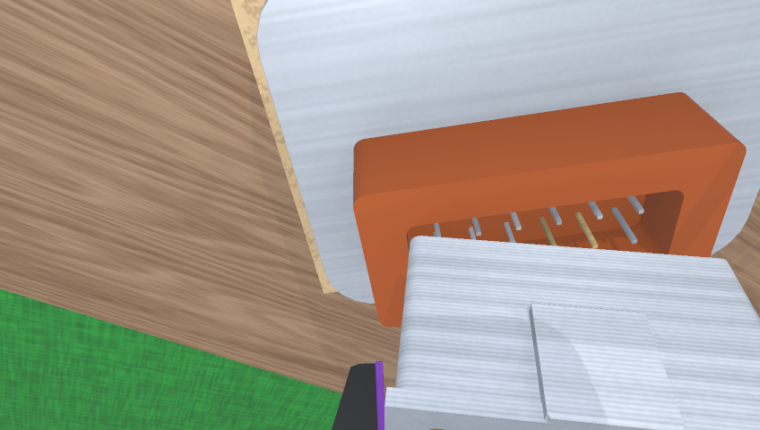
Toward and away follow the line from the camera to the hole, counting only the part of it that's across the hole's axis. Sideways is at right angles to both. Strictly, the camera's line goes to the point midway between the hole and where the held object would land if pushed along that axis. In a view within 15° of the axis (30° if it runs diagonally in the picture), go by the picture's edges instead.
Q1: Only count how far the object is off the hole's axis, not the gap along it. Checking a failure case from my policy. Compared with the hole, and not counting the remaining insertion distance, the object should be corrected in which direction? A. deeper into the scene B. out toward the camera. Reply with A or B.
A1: A
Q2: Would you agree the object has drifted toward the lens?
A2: Yes
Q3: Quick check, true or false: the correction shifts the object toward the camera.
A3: False
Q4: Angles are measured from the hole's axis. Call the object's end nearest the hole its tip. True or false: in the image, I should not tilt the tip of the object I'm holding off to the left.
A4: False
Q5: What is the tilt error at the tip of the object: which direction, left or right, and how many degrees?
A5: Right, 8°
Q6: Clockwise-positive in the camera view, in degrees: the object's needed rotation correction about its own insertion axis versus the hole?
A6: -8°
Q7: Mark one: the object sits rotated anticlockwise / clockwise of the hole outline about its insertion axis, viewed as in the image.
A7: clockwise
